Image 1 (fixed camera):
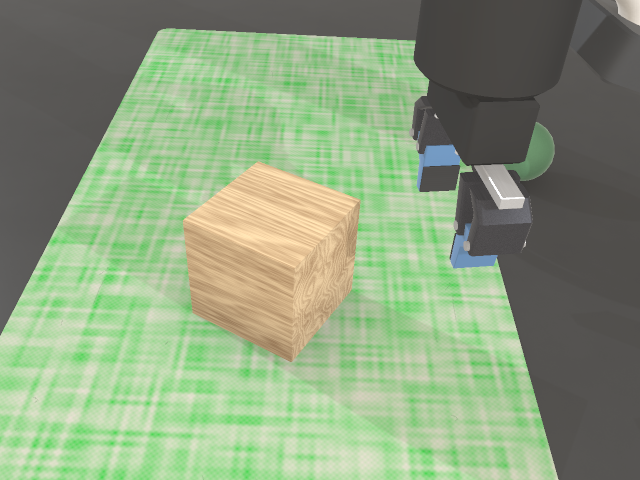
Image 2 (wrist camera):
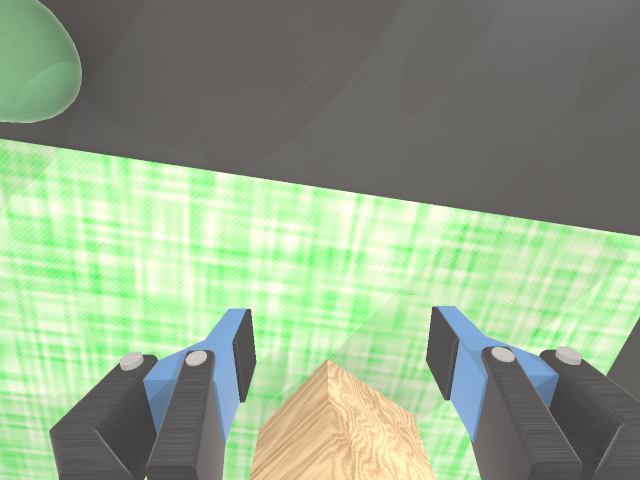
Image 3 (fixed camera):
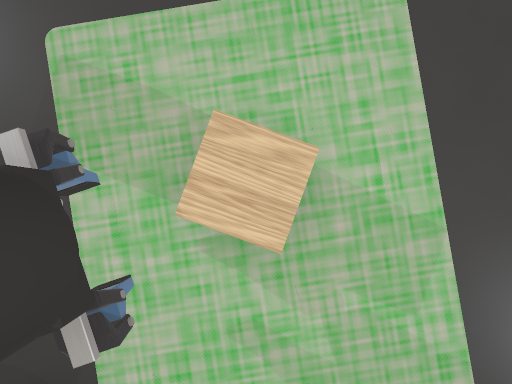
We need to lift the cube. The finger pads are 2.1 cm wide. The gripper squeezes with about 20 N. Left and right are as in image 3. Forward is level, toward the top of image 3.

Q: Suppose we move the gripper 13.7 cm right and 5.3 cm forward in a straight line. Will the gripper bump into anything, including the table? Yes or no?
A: Yes
